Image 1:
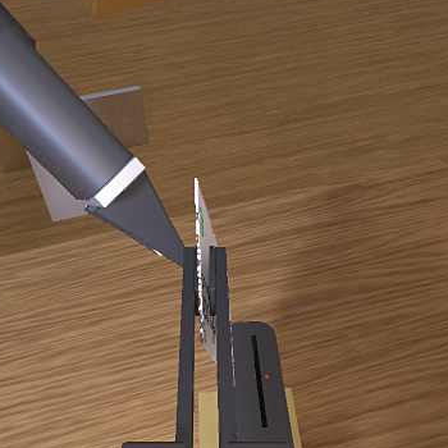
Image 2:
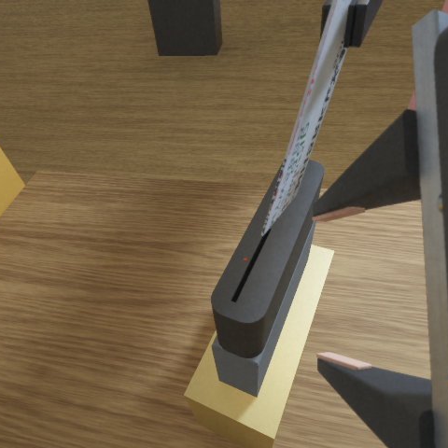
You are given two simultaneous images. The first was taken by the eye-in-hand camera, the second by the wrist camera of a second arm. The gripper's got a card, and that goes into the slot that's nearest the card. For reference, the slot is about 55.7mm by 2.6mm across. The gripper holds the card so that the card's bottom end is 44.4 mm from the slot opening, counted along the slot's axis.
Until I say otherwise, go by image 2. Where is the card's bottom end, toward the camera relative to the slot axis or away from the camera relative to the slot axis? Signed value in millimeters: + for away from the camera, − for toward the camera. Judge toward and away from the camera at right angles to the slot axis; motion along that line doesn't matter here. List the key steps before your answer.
Image 2: tip at (281, 212), slot at (252, 261)
Image 1: tip at (230, 327), slot at (258, 377)
Let g be the gap along the axis, d the offset away from image 2's camera, and s the offset to the right in image 2
s ≈ 13.1 mm
In image 2 it looks 22.5 mm out along the axis: 0.6 g + 0.8 d - 0.04 s = 22.5
In image 1 it looks 21.9 mm out along the axis: 0.52 g - 0.77 d - 0.37 s = 21.9
Solving: g = 44.6 mm, d = -4.6 mm
Final answer: -4.6

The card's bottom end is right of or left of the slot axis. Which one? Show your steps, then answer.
Tip at (281, 212), slot at (252, 261)
Gap along the axis ≈ 44.4 mm
Pushed straight in, it lands at (275, 269)
Its miss has a component of 23.5 px right
Scale that way ≈ 1.8 px/mm
Offset = 23.5 / 1.8 = 13.1 mm
Final answer: Right

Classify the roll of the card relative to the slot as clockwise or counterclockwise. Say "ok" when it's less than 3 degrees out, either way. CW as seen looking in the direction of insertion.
ok

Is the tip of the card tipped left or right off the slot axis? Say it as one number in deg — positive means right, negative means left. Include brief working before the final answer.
Tip at (281, 212)
50 mm back along its center line: (320, 94)
If it were straight, that would be at (291, 106)
The difference has a component of 32.3 px right
At about 2.9 px/mm, that's 32.3 / 2.9 = 11.1 mm
Its top leans asin(11.1 / 50) = 13° that way, so its tip points left
Final answer: -13

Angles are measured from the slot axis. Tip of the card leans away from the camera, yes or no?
No

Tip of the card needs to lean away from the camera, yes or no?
Yes

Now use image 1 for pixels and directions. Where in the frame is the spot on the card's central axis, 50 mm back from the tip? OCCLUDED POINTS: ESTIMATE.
(215, 292)

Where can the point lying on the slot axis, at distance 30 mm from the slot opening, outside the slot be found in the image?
(259, 344)

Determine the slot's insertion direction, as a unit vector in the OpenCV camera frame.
[0.07, 0.70, 0.71]

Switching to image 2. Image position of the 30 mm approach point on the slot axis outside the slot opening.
(252, 225)

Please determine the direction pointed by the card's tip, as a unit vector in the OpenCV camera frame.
[-0.18, 0.81, 0.55]

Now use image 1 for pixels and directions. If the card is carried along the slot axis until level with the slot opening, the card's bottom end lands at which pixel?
(232, 378)

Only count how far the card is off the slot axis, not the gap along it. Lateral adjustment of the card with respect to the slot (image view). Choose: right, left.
Right

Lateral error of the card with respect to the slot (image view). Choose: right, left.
Left
